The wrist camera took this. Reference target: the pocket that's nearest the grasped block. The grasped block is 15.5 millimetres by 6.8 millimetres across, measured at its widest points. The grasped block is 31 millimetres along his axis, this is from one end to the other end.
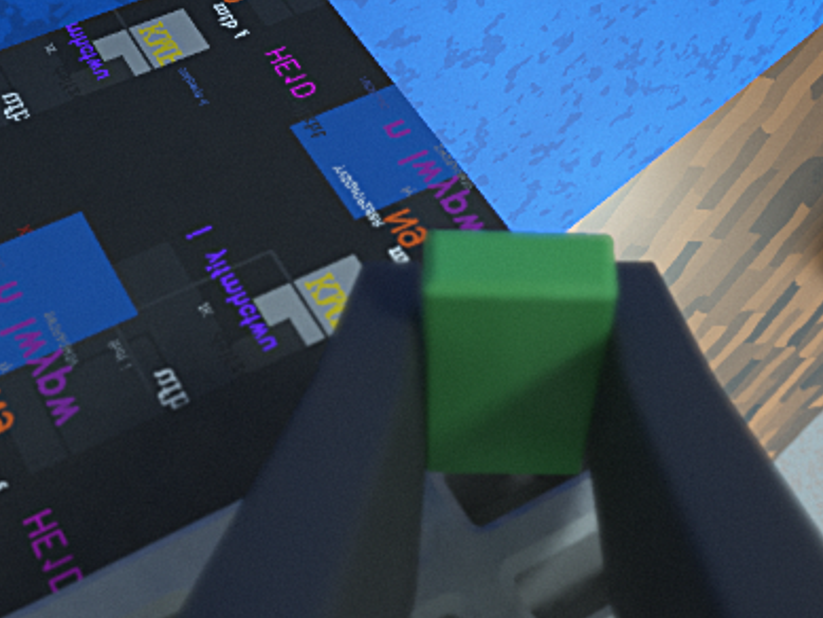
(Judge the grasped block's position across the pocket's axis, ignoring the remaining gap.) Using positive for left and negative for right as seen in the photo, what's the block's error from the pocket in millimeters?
+2 mm
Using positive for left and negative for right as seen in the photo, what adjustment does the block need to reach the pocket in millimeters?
-2 mm
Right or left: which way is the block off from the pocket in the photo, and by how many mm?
Left, 2 mm
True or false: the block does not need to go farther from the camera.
False
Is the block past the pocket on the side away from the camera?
No
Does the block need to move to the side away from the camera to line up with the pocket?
Yes
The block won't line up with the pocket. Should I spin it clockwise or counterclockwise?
Spin it 31° counterclockwise.
